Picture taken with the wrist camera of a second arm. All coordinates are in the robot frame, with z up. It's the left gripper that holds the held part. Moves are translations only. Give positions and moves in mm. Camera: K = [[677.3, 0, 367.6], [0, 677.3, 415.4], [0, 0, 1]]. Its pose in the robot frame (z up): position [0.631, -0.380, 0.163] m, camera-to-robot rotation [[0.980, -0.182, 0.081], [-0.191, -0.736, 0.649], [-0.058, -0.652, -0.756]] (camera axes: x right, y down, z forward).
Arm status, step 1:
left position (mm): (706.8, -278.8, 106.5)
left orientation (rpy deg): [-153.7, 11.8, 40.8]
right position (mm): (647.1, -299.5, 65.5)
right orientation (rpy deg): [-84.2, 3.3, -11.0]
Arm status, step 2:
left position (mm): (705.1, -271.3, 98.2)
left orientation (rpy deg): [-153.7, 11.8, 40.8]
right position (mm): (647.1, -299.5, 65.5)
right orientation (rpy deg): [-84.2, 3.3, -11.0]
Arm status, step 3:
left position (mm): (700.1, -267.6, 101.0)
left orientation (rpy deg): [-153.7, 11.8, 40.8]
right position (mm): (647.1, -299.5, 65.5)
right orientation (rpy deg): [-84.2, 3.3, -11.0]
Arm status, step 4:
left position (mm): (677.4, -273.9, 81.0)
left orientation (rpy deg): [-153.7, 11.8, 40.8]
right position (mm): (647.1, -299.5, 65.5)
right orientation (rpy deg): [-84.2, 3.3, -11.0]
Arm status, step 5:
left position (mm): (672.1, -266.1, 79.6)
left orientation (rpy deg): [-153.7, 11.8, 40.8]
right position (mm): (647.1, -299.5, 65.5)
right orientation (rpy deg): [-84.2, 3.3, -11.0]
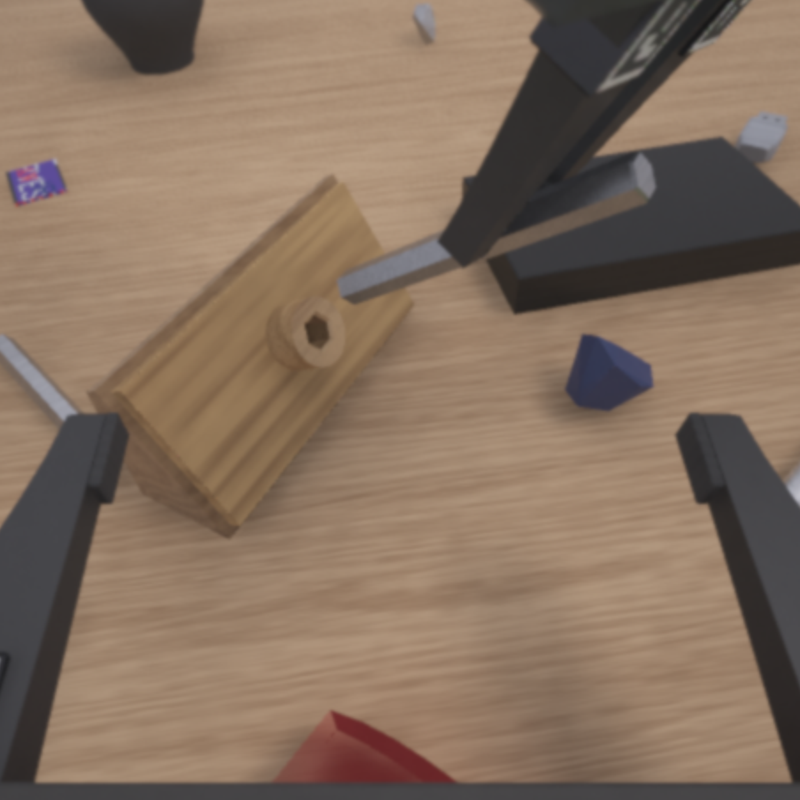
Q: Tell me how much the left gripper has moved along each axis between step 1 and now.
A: (-34.7, 12.7, -26.9)
